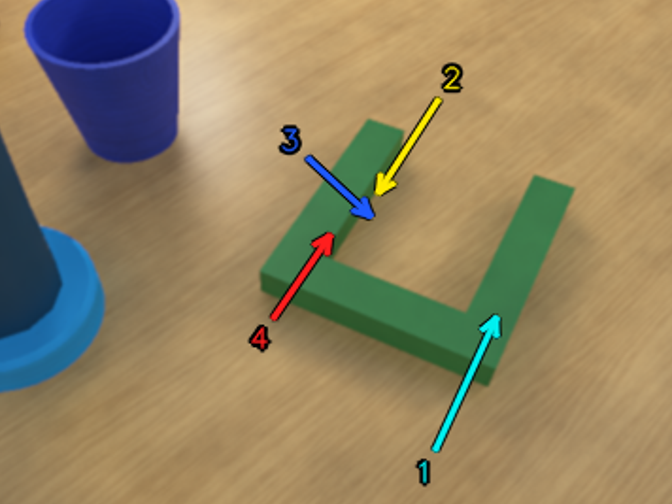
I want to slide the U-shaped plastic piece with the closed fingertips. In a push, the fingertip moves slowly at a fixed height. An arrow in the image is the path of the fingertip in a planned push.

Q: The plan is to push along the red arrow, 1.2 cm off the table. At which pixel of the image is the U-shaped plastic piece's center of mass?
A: [412, 254]

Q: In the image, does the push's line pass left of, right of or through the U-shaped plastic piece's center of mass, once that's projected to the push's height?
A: Left of it

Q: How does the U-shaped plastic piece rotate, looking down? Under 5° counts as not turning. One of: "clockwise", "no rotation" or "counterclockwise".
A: clockwise
